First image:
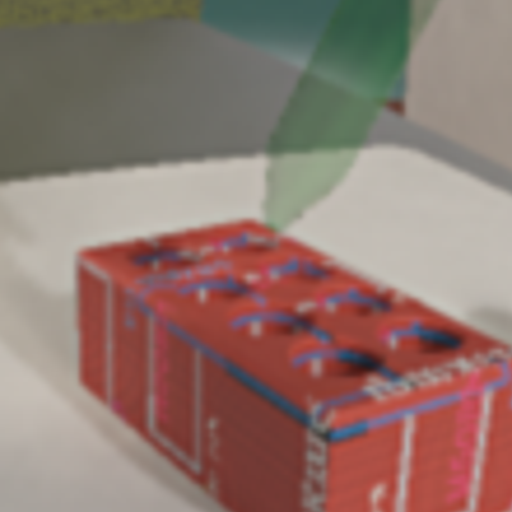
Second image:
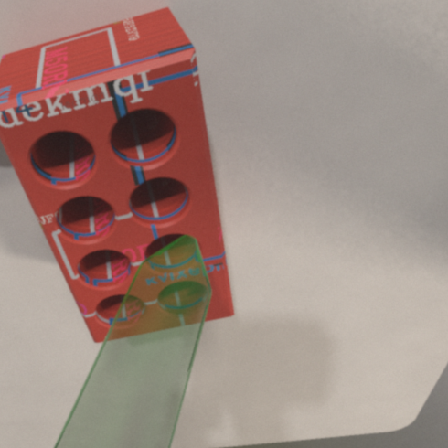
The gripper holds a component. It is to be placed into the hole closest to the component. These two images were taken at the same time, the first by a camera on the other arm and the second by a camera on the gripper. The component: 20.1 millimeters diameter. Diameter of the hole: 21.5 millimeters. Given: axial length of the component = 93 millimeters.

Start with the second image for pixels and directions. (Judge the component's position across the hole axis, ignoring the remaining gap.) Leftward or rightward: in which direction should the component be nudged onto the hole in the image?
Leftward

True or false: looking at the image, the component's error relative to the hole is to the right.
True

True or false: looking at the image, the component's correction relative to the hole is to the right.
False

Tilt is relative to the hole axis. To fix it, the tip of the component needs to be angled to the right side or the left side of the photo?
It needs to be angled to the left side.

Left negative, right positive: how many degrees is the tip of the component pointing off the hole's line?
24°

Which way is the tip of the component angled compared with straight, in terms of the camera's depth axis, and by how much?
Away from the camera, 9°

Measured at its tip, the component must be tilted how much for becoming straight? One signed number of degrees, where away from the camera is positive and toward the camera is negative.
-9°

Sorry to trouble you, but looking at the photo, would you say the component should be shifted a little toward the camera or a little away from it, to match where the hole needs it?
away

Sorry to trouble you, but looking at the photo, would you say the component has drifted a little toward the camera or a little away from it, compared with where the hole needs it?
toward
